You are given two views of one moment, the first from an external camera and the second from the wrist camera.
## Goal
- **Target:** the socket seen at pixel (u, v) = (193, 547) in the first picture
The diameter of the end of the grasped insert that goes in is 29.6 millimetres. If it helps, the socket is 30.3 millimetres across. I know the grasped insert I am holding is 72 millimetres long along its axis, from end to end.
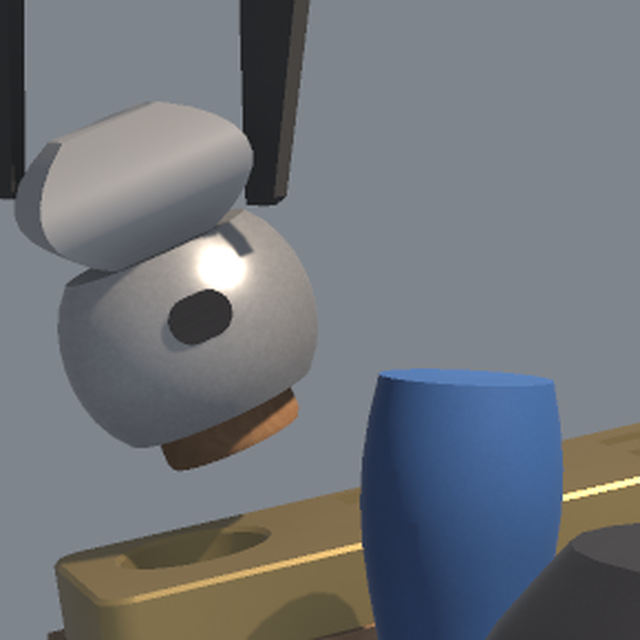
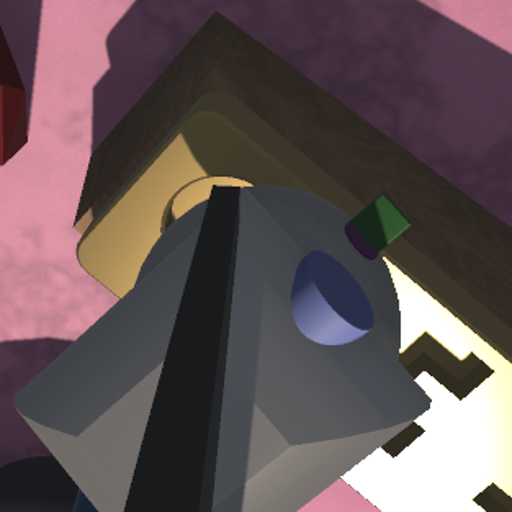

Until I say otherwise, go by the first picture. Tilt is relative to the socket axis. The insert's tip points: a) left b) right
b
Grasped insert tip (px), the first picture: (235, 440)

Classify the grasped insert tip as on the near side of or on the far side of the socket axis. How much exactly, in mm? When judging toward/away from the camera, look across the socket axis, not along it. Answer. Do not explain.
Far side, 15.1 mm

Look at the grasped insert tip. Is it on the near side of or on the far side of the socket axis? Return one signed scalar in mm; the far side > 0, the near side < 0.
15.1
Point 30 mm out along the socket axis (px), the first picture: (169, 400)
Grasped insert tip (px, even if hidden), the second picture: (296, 278)
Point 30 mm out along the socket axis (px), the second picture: (200, 302)
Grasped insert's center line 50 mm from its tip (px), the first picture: (143, 219)
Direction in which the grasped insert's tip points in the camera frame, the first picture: [0.38, 0.92, 0.01]

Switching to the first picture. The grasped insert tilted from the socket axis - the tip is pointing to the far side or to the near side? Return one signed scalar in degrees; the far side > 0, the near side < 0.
0.5
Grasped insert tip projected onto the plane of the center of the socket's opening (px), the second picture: (303, 241)
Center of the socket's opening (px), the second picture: (224, 235)
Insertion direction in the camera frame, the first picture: [0.16, 0.99, -0.03]
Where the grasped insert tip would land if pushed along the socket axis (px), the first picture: (249, 522)

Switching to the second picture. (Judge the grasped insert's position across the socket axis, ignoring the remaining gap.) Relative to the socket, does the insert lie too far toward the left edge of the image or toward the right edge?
It lies too far toward the right edge.

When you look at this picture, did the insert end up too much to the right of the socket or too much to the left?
right

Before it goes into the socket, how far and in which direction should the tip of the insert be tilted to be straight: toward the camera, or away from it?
7.9° toward the camera

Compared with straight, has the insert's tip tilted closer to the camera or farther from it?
Farther from the camera.
